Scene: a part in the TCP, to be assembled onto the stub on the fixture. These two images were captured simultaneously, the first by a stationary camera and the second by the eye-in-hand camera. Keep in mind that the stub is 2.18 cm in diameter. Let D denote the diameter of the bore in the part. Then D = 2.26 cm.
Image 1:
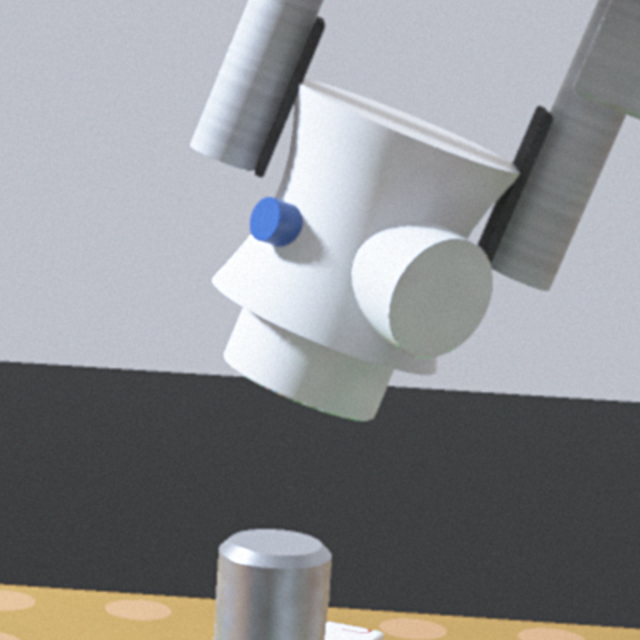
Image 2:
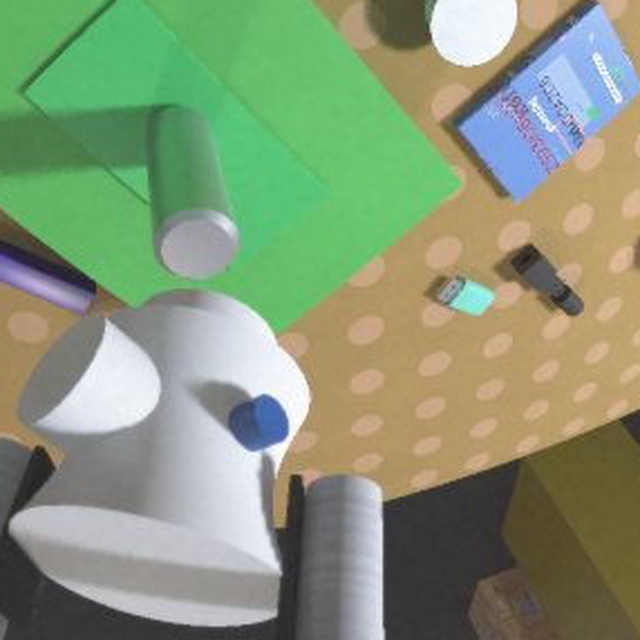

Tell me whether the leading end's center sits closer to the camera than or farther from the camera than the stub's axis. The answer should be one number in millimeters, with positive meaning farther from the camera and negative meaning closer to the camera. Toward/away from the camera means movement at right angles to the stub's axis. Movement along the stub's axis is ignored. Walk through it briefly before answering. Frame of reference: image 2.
Image 2: leading end at (204, 341), stub at (197, 249)
Image 1: leading end at (298, 386), stub at (276, 542)
Let g be the gap along the axis, d the offset away from image 2's camera, and s the offset to the right in image 2
s ≈ -2.4 mm
In image 2 it looks 19.4 mm out along the axis: 0.59 g + 0.81 d + 0.01 s = 19.4
In image 1 it looks 30.1 mm out along the axis: 0.96 g + 0.27 d = 30.1
Solving: g = 31.0 mm, d = 1.4 mm
Answer: +1.4

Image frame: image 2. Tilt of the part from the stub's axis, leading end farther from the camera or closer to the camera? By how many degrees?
Closer, 2 deg

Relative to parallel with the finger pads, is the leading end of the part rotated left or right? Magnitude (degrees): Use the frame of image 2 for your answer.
0 deg

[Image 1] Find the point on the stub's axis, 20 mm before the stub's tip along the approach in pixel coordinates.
(282, 442)

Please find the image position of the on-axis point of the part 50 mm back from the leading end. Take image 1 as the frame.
(399, 146)

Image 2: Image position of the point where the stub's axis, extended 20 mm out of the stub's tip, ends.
(207, 301)

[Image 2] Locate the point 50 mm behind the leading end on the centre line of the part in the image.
(152, 554)

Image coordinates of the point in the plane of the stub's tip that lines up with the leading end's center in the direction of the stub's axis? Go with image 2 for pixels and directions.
(188, 255)

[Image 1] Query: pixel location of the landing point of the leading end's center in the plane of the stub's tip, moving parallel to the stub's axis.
(288, 541)
